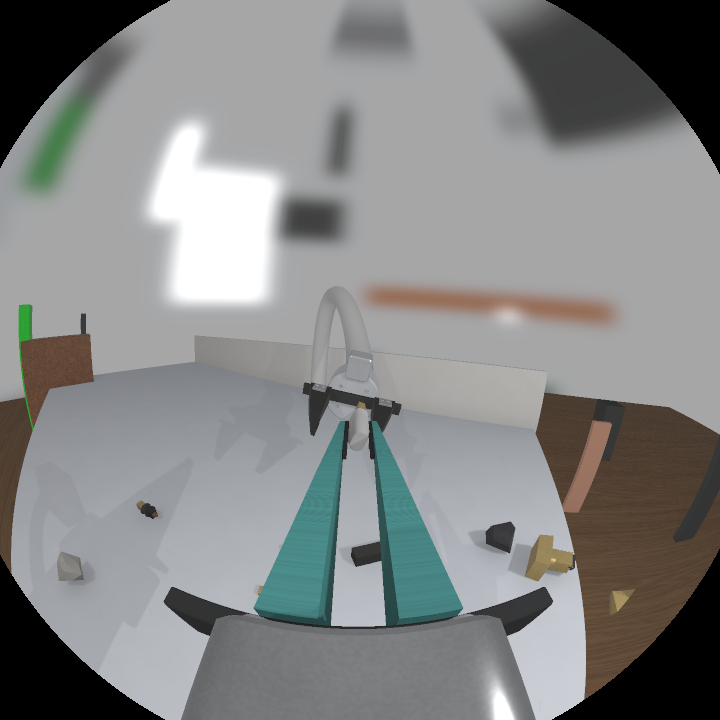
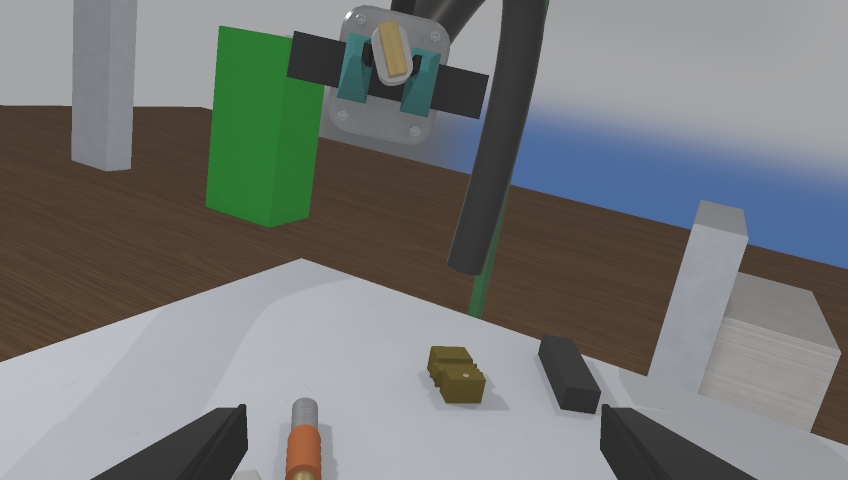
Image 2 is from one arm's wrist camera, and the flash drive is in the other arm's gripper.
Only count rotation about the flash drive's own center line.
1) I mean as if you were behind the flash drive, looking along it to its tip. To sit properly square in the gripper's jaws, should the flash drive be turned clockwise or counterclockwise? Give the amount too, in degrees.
Counterclockwise, 24.6°

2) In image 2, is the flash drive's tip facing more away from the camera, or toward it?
Toward

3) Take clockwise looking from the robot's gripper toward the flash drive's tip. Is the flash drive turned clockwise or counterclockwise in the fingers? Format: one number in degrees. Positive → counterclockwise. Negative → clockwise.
-24.6

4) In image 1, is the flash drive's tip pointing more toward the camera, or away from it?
Away
